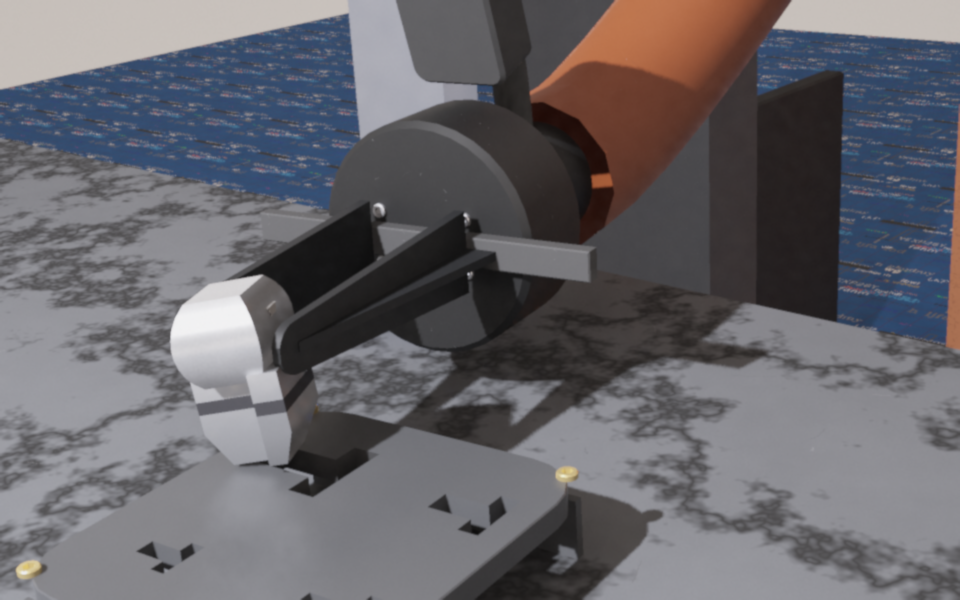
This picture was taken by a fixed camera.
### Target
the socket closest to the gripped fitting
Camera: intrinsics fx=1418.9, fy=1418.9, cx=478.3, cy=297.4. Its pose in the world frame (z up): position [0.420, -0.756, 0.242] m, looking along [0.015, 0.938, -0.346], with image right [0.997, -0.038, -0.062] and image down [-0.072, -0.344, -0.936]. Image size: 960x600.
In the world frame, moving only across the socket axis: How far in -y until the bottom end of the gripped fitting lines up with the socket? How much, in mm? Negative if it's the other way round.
+2.5

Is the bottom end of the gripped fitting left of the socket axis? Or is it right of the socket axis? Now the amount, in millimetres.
left, 11.3 mm

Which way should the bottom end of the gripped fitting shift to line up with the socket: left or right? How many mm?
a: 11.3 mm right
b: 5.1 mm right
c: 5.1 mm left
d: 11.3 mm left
a

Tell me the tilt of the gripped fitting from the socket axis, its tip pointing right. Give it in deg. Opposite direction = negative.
+7.2

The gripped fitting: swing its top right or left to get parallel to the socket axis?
right

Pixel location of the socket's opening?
[307, 464]

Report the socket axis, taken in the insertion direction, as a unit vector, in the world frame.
[0.00, 0.00, -1.00]

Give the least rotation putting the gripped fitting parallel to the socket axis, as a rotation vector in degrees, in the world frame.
[6, 8, 0]

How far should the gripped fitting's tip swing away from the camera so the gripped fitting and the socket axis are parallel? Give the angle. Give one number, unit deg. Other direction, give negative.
+7.5

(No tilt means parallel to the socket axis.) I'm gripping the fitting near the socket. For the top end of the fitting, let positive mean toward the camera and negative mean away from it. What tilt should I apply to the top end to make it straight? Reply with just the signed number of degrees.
7.5

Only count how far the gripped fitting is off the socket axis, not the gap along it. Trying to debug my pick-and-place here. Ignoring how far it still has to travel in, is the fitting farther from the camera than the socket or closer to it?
Farther

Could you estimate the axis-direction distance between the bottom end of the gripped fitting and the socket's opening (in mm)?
2.4 mm

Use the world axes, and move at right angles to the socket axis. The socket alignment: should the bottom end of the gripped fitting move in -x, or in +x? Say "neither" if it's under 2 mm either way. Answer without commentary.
+x

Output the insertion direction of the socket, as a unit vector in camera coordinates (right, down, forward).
[0.06, 0.94, 0.35]

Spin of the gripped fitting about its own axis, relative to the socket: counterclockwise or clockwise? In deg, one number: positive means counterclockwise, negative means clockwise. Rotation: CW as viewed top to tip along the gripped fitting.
+26.3

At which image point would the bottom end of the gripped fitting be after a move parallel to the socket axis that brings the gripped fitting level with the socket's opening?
[268, 463]

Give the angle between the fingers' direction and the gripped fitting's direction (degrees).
89.8 degrees

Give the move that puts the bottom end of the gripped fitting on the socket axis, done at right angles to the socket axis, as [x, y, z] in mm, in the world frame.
[11.7, -2.5, 0.0]

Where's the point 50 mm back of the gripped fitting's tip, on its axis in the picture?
[224, 293]

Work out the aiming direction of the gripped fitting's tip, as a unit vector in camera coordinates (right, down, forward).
[0.21, 0.95, 0.24]
